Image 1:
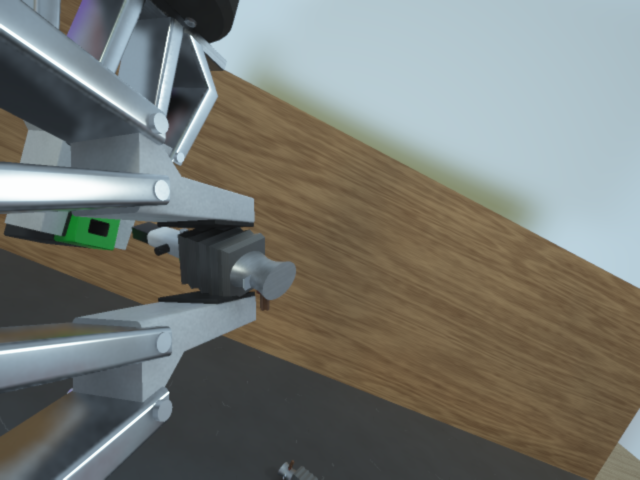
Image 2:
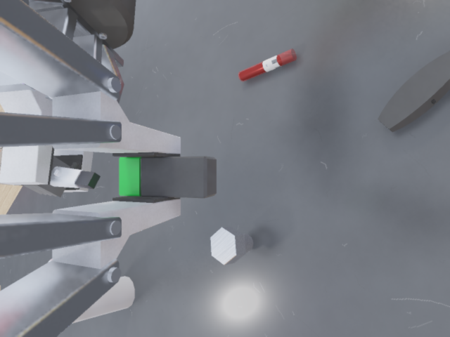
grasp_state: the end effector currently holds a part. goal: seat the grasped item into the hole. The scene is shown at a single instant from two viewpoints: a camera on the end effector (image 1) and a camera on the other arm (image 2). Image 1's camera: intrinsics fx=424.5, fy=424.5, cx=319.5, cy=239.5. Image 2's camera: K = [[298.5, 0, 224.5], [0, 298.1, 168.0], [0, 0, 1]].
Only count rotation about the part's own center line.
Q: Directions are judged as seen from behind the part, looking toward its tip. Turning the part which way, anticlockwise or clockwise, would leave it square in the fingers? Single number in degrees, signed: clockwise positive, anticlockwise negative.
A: 18

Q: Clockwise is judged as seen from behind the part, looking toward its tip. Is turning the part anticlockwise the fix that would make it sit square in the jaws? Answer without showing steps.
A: no

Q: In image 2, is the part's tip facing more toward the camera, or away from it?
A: toward
